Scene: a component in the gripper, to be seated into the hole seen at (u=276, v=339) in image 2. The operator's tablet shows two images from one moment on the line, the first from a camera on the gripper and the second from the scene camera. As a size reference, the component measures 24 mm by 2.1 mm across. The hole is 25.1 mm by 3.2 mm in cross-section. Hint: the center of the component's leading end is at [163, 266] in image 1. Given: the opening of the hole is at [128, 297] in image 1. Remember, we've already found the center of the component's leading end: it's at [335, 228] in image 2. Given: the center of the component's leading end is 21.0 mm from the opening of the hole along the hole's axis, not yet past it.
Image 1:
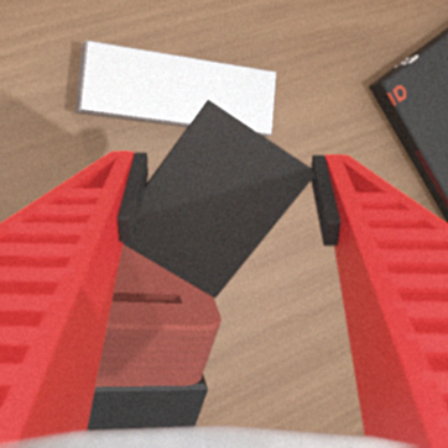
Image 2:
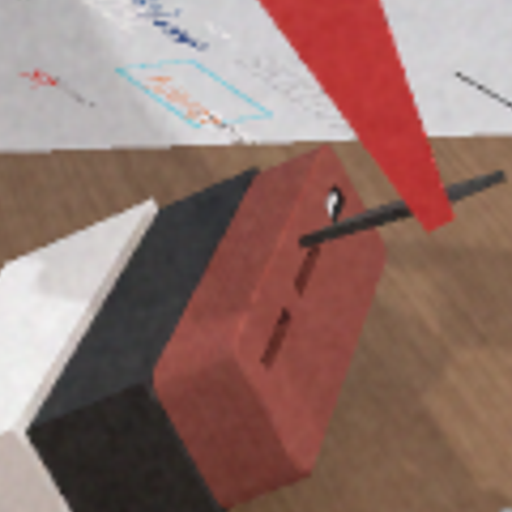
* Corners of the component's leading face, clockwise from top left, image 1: [111, 232], [214, 293], [215, 299], [109, 237]
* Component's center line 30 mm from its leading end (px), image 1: [256, 145]
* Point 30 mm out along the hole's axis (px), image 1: [158, 184]
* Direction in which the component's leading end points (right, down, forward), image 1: [-0.58, 0.77, 0.26]
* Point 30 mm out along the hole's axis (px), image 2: [416, 281]
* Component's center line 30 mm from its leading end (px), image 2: [462, 191]
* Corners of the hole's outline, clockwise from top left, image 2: [284, 305], [292, 319], [268, 375], [260, 360]
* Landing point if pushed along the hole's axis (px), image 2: [238, 270]
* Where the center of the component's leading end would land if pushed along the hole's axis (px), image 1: [140, 347]

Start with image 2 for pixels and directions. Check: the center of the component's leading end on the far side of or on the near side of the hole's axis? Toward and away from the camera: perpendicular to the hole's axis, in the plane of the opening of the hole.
Near side

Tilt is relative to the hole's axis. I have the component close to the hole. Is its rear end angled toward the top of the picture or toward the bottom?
Bottom

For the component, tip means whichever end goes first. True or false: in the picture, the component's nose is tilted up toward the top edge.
True

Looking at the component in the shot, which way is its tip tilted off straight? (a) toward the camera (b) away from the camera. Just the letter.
b

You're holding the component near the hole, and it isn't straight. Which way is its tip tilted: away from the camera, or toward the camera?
away

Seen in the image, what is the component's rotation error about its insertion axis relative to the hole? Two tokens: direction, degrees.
clockwise 16

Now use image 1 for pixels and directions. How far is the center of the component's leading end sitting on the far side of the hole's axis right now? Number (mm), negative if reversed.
-15

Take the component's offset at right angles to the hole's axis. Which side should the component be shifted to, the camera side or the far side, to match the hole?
The far side, 15 mm.
